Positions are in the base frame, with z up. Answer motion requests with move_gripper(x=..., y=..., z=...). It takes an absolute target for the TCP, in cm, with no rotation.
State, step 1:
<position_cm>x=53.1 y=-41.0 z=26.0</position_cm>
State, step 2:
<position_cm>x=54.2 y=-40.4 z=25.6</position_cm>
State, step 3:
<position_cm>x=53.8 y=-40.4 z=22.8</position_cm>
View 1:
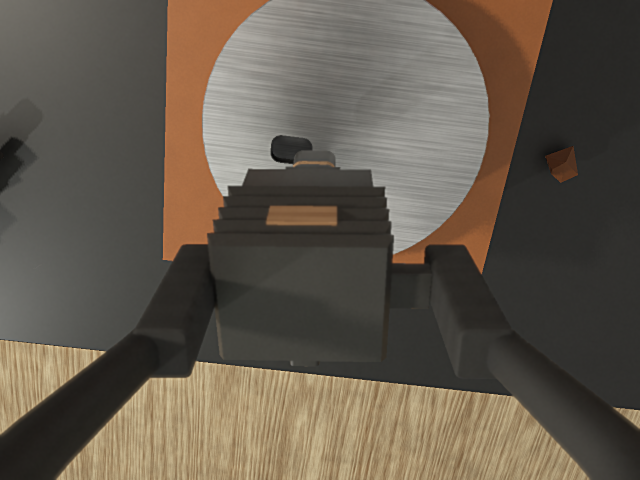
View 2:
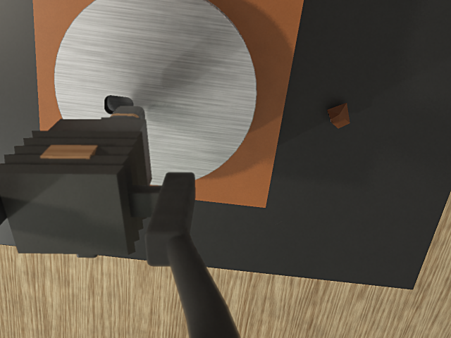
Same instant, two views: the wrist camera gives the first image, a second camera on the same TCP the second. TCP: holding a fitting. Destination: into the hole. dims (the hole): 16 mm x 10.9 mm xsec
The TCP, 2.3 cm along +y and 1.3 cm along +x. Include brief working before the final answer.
Now at x=53.8 y=-40.4 z=22.8
Move by x=1.3 y=2.3 z=0.0
x: 53.8 + 1.3 = 55.1
y: -40.4 + 2.3 = -38.1
z: 22.8 + 0.0 = 22.8
Final answer: move_gripper(x=55.1, y=-38.1, z=22.8)
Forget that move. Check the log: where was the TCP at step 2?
x=54.2 y=-40.4 z=25.6
